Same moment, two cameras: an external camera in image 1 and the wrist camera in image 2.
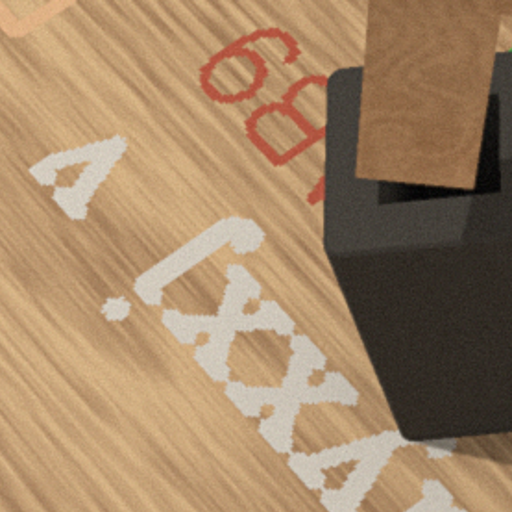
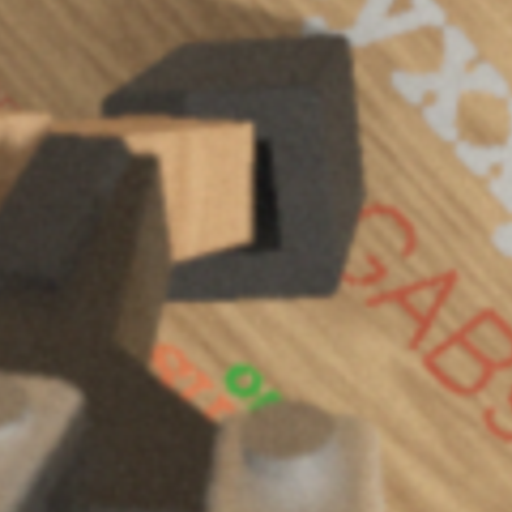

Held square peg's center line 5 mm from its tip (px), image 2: (174, 181)

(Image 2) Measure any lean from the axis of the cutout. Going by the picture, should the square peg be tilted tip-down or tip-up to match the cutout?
tip-up

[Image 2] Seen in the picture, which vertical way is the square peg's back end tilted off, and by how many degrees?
Up, 9°
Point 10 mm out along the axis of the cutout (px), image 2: (200, 223)

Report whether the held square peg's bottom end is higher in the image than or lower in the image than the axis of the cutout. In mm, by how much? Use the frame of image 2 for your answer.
Higher, 5.0 mm
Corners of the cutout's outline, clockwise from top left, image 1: (379, 105), (499, 93), (500, 192), (378, 205)

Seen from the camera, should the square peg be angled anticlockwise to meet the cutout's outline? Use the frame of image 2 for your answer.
Yes

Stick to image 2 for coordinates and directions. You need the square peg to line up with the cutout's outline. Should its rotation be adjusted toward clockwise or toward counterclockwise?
It should be adjusted toward counterclockwise.

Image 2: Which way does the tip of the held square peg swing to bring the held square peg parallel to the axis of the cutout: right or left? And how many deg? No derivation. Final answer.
Left, 15°
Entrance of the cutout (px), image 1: (439, 148)
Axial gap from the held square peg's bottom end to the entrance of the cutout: 10.0 mm
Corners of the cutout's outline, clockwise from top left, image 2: (154, 143), (270, 138), (283, 252), (167, 255)
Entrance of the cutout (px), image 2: (218, 198)
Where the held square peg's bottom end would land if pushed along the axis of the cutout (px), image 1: (437, 186)
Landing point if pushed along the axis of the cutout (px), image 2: (215, 155)

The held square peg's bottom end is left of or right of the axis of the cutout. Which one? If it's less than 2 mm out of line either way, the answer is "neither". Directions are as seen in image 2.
neither

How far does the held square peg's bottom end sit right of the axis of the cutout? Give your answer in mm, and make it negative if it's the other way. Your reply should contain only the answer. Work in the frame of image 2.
-0.2
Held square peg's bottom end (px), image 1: (418, 130)
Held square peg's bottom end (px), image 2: (197, 177)
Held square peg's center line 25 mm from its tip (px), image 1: (432, 10)
